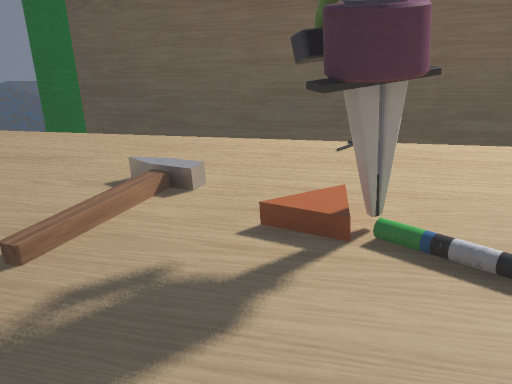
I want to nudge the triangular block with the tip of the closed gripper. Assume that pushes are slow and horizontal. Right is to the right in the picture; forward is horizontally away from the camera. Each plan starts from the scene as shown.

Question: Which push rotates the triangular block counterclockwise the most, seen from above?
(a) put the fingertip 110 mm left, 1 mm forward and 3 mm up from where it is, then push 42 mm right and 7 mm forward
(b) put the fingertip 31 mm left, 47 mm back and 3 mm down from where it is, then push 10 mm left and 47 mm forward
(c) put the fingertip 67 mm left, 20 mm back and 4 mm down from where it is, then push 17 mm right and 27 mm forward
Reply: (b)

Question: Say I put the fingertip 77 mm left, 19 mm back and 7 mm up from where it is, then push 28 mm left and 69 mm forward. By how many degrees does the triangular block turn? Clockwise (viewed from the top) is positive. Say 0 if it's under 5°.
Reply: 12

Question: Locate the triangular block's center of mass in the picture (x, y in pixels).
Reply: [318, 211]

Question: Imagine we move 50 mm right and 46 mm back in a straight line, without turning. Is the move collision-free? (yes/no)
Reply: yes

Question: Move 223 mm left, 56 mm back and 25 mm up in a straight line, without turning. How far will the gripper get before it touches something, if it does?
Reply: About 15 mm

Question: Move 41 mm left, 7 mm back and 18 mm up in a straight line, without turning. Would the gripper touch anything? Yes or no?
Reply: Yes

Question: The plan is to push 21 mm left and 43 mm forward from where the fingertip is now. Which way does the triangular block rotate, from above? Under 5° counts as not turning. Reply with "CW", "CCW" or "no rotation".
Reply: CCW

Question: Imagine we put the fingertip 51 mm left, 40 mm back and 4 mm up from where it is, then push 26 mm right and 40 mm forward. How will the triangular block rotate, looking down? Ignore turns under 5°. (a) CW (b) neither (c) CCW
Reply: c

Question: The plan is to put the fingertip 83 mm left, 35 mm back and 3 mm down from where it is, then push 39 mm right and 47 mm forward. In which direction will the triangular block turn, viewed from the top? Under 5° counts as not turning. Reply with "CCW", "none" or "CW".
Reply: none

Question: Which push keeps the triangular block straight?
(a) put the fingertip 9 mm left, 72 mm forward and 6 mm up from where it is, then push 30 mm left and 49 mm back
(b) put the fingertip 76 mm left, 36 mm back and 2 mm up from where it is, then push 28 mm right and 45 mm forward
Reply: (b)

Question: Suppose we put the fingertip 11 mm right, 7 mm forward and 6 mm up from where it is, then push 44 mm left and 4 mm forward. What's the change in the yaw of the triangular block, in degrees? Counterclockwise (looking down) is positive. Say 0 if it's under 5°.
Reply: 0

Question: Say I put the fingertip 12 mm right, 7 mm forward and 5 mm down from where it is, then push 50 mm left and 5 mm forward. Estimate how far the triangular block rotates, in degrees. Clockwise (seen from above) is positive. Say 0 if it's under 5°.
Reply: 0

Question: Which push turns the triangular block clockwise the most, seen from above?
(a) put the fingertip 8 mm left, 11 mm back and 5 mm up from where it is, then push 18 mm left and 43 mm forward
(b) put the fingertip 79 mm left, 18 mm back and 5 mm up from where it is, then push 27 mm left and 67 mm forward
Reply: (b)

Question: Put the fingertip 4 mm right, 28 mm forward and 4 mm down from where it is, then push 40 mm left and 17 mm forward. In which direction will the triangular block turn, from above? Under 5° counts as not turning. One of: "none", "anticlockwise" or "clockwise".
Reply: anticlockwise
